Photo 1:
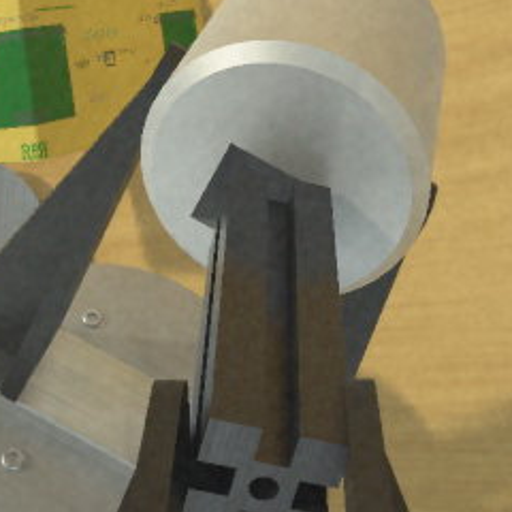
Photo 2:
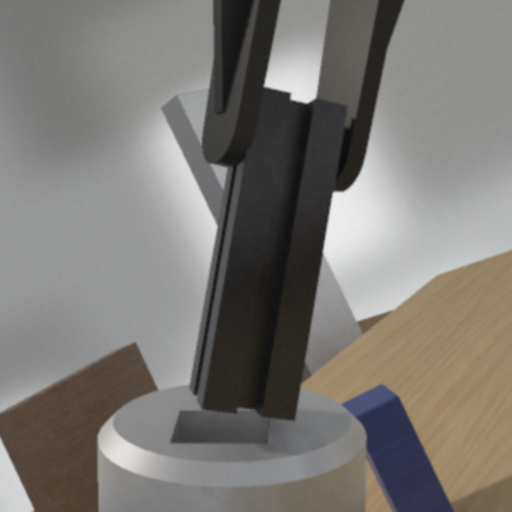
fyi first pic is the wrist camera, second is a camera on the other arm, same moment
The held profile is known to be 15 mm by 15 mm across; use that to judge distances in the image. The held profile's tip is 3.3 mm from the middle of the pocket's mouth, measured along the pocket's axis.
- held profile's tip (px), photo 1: [269, 219]
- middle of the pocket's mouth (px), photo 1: [254, 204]
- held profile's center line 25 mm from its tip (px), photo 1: [266, 327]
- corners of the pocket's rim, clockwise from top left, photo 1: [230, 142], [321, 191], [277, 264], [189, 216]
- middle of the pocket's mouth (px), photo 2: [222, 425]
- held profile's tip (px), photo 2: [239, 403]
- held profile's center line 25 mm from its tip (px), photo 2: [264, 254]
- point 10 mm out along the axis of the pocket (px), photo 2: [222, 365]
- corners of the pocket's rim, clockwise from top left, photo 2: [179, 410], [268, 410], [271, 443], [169, 443]
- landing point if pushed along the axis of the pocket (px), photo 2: [239, 423]
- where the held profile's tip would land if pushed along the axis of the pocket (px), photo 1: [273, 207]
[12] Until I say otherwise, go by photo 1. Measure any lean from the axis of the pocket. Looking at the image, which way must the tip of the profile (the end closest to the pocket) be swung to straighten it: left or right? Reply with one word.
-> right
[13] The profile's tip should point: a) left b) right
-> b
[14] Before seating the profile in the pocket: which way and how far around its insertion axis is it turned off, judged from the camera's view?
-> counterclockwise 12°
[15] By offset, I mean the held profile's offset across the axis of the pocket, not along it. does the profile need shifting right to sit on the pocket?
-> no
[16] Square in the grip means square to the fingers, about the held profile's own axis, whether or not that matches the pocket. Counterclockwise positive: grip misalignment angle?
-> -15°
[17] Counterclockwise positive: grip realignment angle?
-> +15°
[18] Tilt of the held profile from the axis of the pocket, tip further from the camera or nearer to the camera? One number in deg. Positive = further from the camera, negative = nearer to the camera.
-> 5
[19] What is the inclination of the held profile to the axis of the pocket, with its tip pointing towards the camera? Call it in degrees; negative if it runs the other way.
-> -5
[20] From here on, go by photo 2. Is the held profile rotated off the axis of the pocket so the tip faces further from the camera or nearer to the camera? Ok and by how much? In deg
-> 6° nearer
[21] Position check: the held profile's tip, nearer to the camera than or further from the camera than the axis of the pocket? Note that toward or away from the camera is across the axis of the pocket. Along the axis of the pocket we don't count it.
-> further
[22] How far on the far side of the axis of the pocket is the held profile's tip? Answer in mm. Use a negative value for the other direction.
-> 1.2
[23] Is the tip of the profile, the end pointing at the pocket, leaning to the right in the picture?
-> No
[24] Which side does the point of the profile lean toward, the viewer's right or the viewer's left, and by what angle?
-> The viewer's left, 10°
